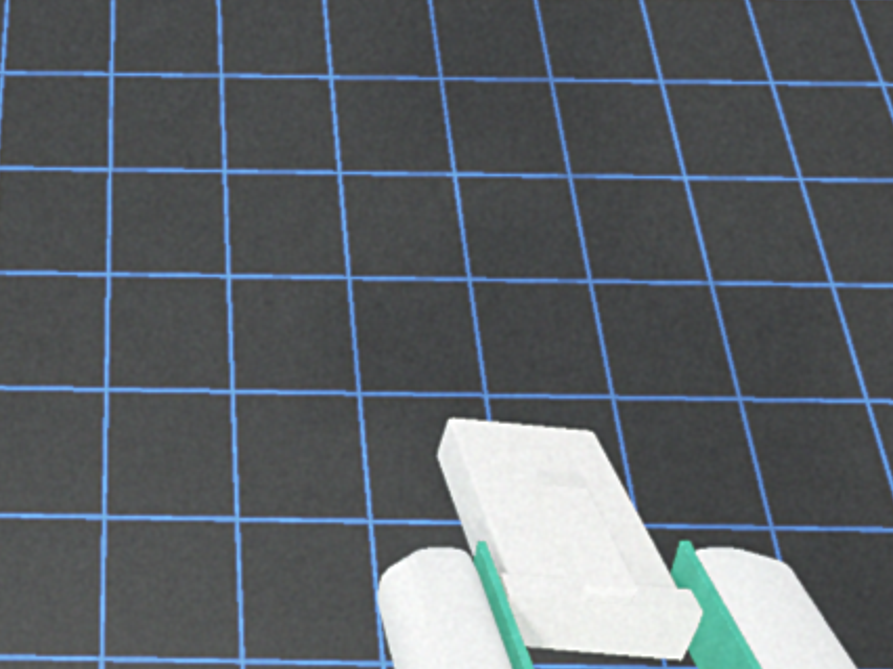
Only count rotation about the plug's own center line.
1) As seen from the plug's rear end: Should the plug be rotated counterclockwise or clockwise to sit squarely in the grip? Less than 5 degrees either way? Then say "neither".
counterclockwise

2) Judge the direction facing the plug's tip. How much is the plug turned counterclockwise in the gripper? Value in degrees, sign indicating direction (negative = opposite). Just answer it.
7

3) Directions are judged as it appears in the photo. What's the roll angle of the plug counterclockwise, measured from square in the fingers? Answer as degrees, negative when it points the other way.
-7

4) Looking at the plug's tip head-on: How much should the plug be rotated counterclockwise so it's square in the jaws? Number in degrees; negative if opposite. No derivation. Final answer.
-7
